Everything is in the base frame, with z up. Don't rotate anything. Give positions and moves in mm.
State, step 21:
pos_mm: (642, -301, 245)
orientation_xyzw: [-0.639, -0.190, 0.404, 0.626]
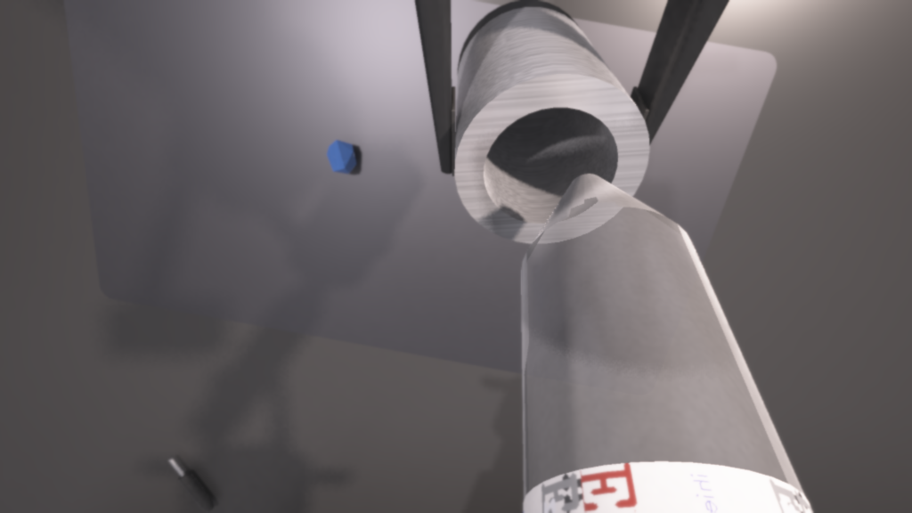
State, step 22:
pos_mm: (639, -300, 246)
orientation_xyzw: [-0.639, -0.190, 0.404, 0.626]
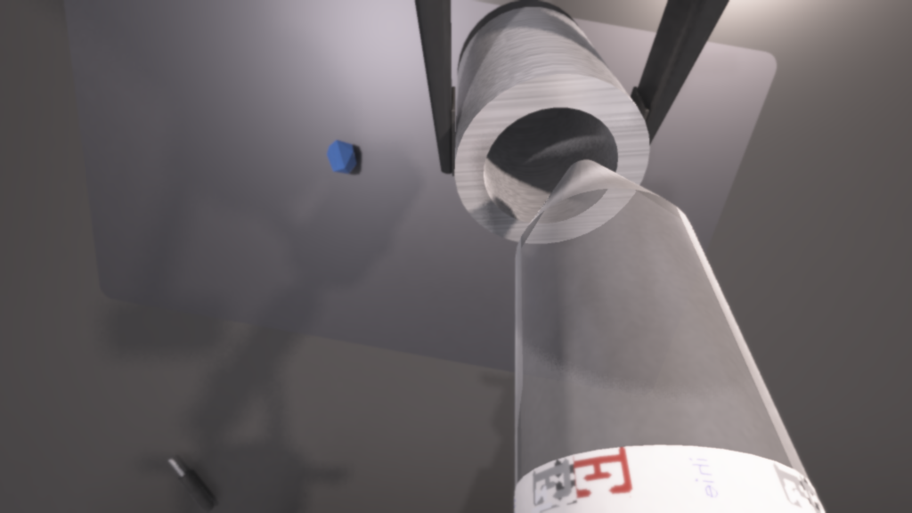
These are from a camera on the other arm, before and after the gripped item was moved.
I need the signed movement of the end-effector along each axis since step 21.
(-3, 1, 1)

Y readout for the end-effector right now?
-300 mm
